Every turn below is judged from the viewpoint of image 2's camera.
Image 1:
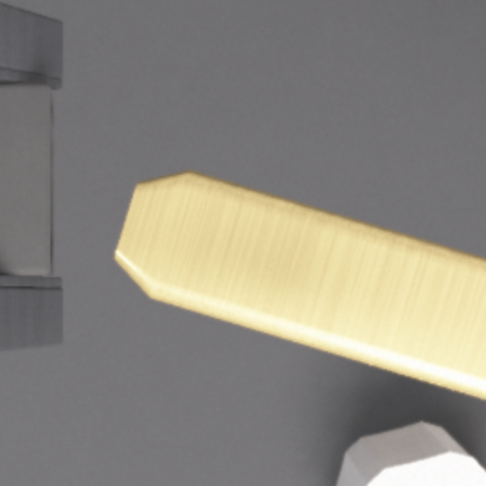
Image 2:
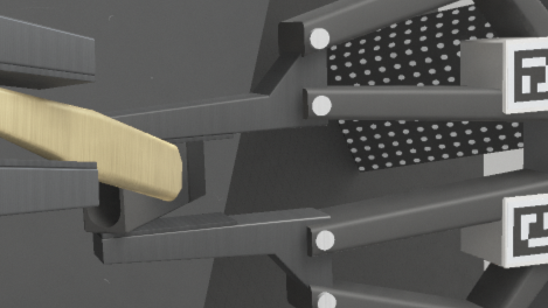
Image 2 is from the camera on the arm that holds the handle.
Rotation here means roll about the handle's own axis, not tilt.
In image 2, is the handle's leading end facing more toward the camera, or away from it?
Away
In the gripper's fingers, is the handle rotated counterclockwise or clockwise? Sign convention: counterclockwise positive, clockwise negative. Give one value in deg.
-1
